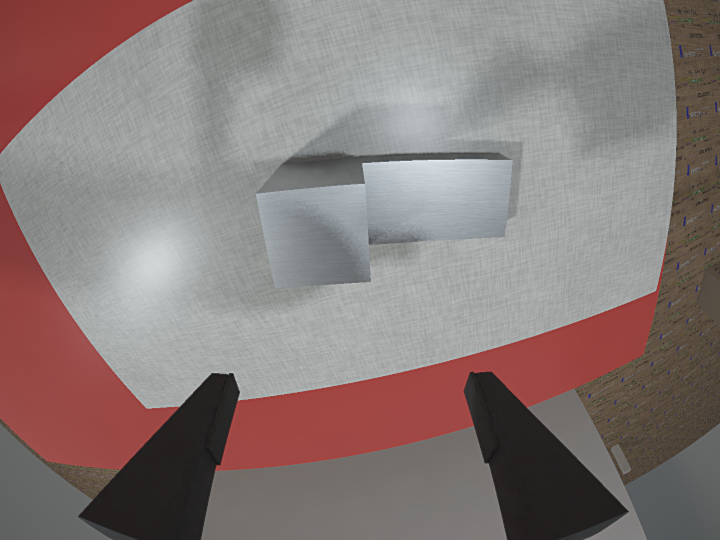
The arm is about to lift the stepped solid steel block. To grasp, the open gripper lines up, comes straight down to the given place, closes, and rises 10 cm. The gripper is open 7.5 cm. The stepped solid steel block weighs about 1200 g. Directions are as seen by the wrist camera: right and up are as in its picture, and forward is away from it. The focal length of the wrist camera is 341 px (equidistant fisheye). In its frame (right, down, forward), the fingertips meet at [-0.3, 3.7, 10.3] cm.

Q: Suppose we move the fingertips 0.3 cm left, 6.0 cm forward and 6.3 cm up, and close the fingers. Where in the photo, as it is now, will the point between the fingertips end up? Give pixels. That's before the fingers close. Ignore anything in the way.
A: [348, 214]

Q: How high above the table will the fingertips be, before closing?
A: 2.3 cm

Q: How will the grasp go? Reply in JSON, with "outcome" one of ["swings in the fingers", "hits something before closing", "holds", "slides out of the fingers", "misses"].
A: {"outcome": "holds"}

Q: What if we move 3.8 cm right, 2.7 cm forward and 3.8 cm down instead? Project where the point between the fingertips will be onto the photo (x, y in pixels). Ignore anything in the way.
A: [441, 442]

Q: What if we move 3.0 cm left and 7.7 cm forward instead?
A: [300, 337]

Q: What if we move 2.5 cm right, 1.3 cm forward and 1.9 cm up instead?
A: [423, 321]

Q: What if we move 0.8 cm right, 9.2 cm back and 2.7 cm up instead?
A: [494, 509]

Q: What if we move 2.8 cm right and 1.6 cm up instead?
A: [439, 335]

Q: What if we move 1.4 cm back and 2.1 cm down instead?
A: [351, 467]

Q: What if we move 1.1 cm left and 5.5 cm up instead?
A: [314, 209]

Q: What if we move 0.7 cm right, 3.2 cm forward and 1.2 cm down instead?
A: [369, 388]
